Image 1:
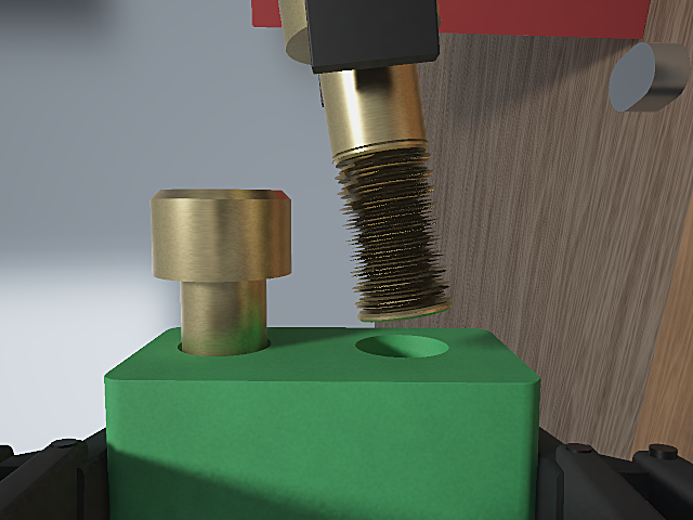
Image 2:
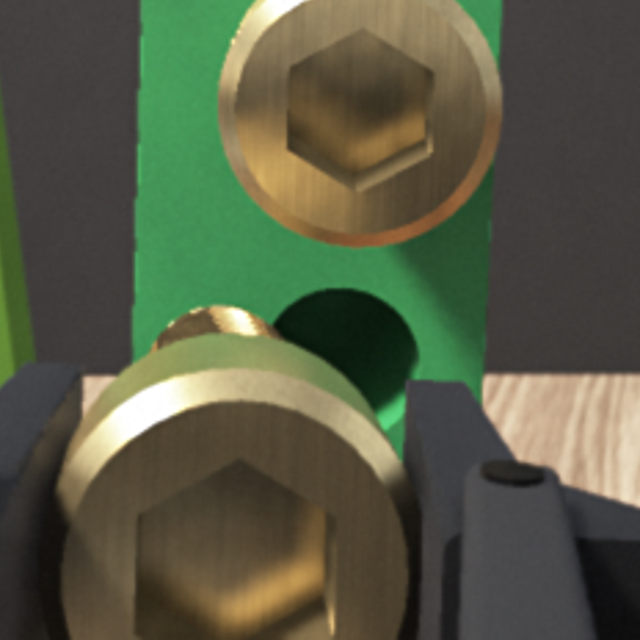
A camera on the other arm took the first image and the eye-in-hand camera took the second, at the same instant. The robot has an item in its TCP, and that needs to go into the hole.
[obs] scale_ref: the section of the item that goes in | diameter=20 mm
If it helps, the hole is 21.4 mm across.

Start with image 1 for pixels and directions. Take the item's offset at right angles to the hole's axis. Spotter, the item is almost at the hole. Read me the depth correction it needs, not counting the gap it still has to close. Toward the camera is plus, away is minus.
-15.6 mm

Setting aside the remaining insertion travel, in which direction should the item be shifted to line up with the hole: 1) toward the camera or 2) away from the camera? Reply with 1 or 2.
2

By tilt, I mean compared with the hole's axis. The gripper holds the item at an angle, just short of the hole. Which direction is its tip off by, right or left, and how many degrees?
Right, 9.4 degrees

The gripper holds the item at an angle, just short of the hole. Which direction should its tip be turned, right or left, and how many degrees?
Left, 9.4 degrees

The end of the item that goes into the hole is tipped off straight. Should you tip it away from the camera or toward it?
away

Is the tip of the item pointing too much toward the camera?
Yes

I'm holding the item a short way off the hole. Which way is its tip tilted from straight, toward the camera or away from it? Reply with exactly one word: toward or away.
toward
